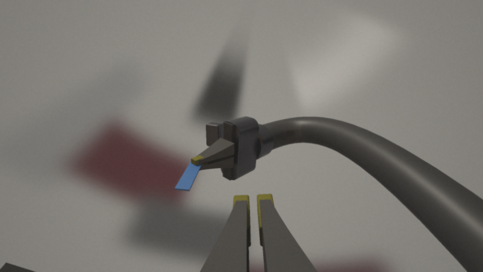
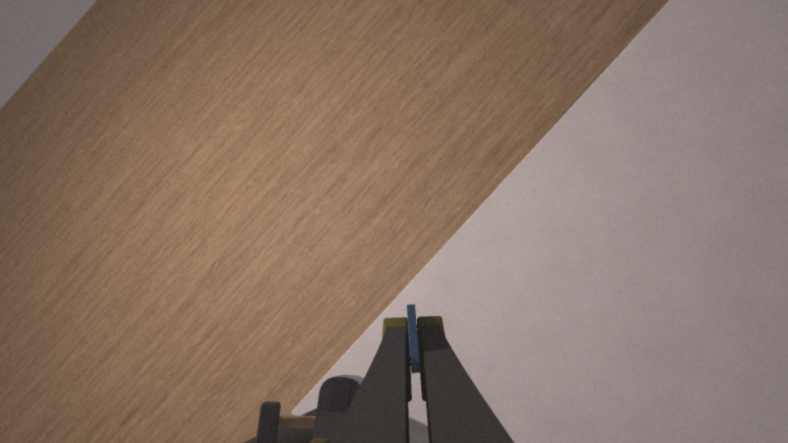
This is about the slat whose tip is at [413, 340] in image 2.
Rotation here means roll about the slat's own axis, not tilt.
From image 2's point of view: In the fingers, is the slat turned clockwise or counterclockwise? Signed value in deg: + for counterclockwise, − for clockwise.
+1
